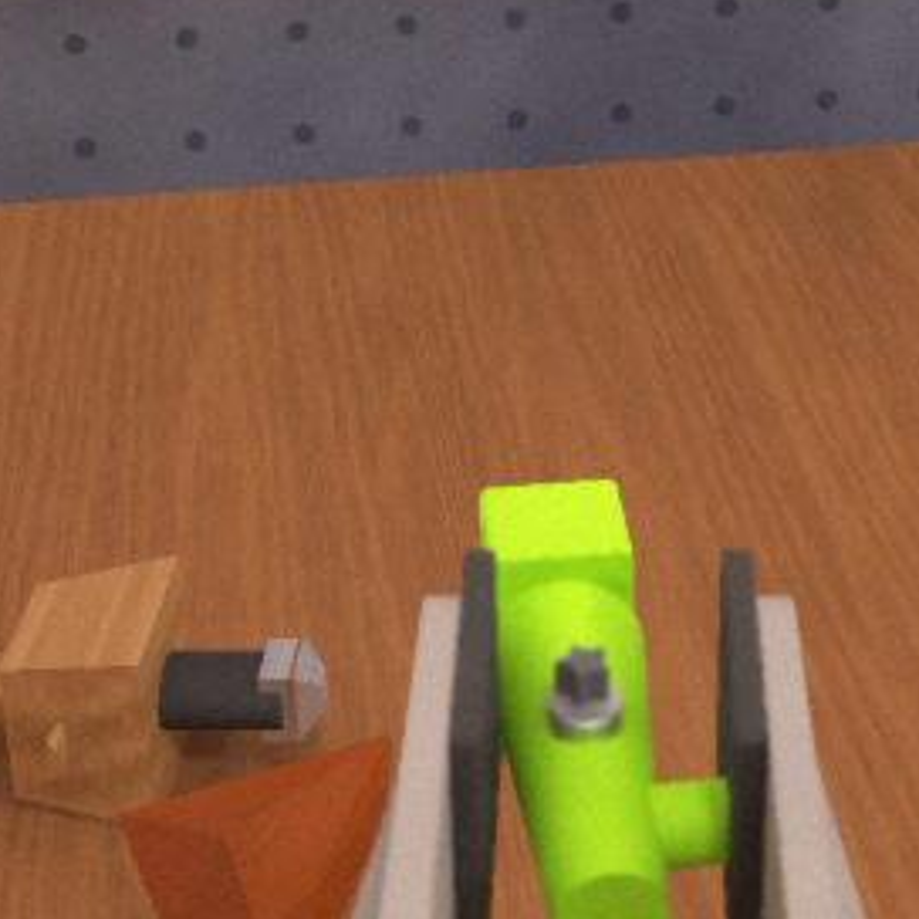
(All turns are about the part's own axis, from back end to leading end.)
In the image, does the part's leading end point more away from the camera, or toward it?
Away
